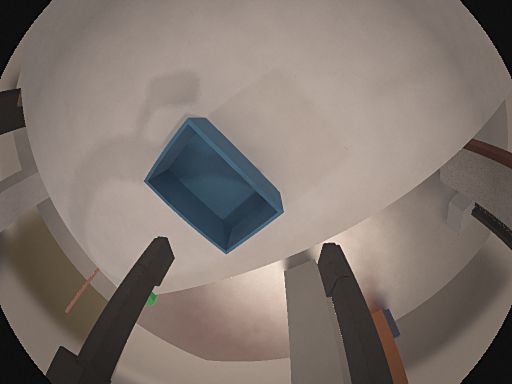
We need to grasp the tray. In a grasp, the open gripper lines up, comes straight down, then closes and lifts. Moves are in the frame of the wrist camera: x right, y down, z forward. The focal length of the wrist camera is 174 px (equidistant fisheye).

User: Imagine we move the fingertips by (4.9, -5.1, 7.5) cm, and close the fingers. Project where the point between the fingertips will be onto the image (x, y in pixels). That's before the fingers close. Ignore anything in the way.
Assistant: (295, 180)

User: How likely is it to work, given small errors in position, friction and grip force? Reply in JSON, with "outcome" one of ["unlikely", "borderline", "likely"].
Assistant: {"outcome": "borderline"}
